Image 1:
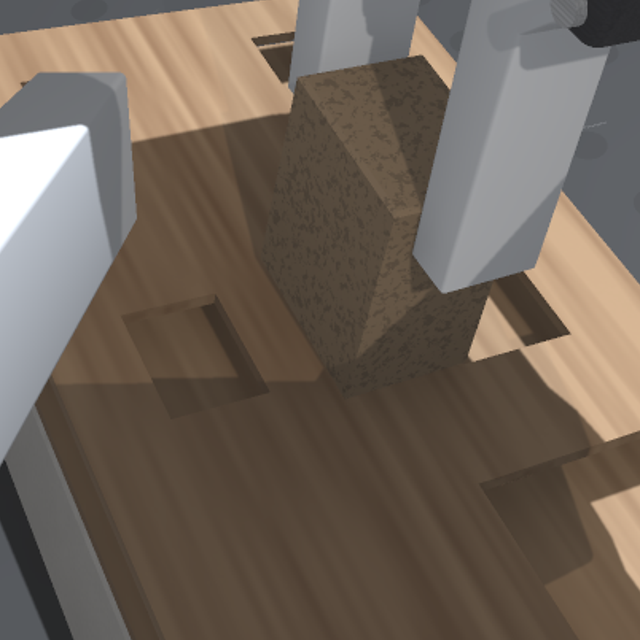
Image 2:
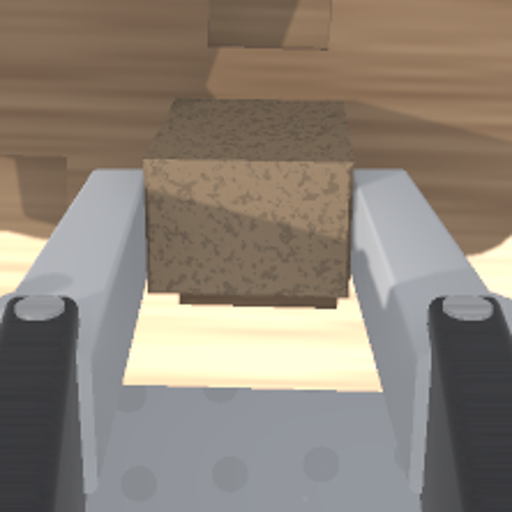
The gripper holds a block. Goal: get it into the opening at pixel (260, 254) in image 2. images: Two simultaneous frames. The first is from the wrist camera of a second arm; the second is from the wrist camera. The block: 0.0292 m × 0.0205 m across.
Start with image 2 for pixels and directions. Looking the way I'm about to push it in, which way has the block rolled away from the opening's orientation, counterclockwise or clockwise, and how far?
Counterclockwise, 1.8°.
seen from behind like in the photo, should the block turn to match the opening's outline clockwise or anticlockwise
clockwise
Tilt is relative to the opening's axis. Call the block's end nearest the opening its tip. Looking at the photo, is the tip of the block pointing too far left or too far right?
It's pointing too far right.
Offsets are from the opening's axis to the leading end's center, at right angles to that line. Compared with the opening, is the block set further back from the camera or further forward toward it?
Further forward
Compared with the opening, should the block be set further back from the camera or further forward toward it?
Further back
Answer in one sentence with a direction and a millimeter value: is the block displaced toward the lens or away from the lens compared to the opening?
It is displaced 19.7 mm toward the lens.
